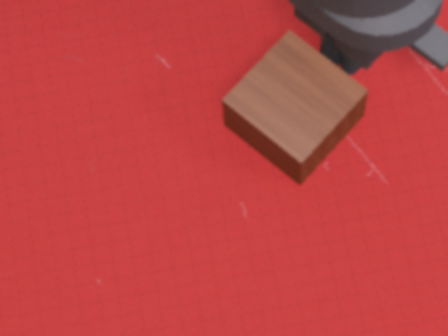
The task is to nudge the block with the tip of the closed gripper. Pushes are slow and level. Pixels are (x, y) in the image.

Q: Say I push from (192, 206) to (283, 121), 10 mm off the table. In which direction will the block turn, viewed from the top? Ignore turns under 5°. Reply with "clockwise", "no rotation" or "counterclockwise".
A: no rotation
